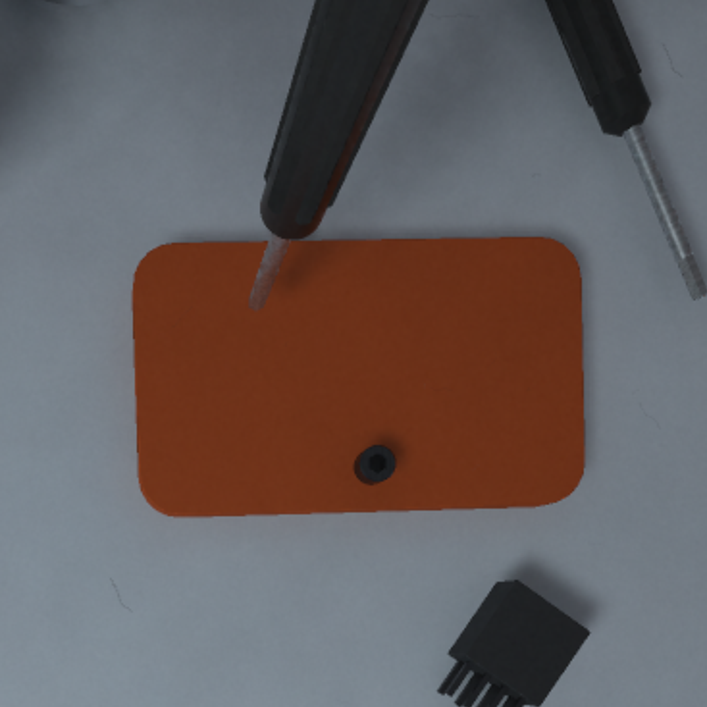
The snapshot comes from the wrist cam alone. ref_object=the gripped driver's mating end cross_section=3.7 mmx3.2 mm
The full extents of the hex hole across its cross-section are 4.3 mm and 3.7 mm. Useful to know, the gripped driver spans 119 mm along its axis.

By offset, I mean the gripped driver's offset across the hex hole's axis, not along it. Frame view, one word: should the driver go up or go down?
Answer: down
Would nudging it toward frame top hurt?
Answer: Yes
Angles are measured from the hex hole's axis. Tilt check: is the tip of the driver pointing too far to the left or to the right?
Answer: right
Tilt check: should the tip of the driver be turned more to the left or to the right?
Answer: left
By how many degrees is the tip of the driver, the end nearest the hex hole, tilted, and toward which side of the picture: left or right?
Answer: 2° to the right
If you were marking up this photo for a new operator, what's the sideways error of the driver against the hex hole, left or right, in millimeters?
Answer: Left, 29.4 mm
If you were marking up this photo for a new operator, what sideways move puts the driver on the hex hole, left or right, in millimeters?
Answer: Right, 29.4 mm
